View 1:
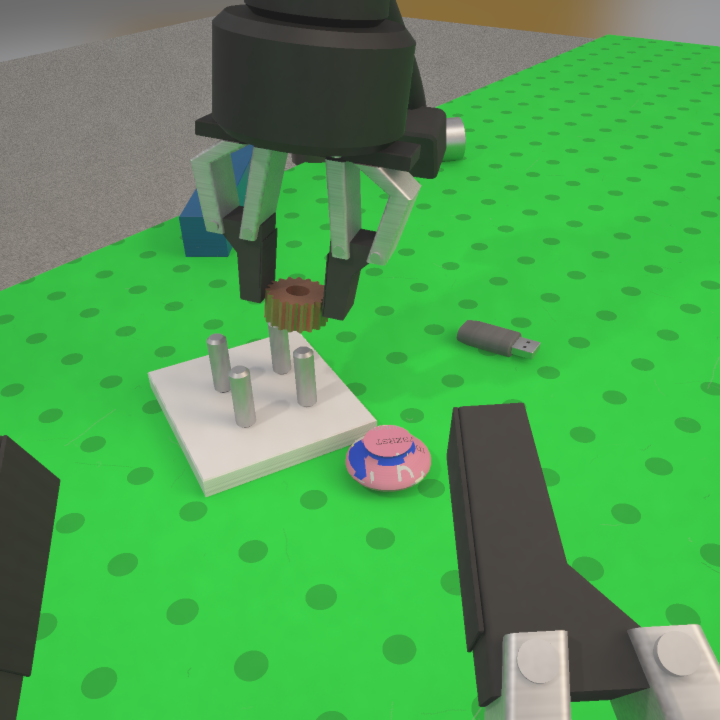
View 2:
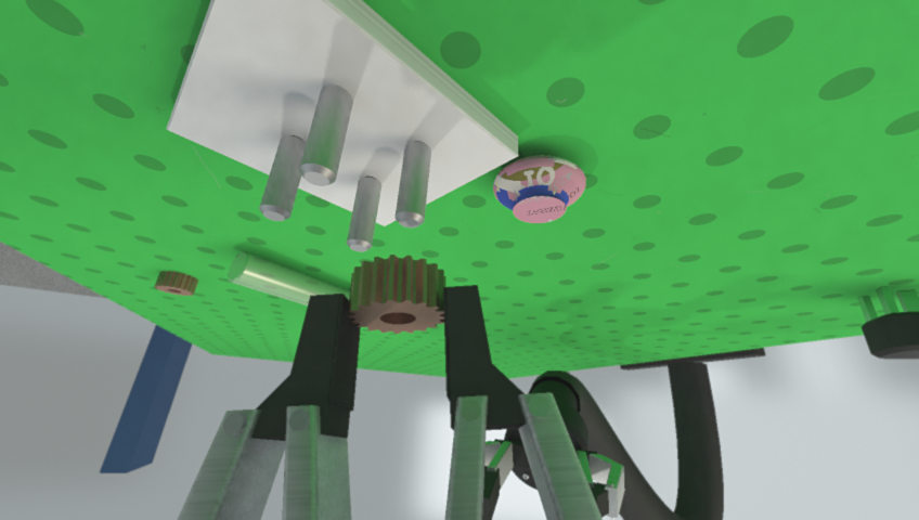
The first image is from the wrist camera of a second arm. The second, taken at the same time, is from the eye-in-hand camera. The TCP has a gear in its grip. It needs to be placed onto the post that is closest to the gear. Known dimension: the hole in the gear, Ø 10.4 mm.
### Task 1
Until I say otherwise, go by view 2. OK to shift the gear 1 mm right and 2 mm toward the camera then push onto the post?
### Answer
Not yet. Swing the gear's rear end 5° left and 7° away from the camera, pivoting on its leading end. Then make that move, and slide it straight on.
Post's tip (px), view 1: (302, 350)
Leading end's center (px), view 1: (296, 317)
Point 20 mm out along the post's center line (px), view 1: (299, 312)
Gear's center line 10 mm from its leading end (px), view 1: (297, 297)
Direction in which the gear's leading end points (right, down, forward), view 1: [-0.10, 0.86, 0.51]
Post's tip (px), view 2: (409, 223)
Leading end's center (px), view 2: (399, 277)
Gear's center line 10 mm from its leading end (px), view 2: (398, 307)
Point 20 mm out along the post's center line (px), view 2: (401, 282)
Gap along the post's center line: 18 mm
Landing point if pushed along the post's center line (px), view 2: (406, 225)
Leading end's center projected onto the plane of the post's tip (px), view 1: (299, 351)
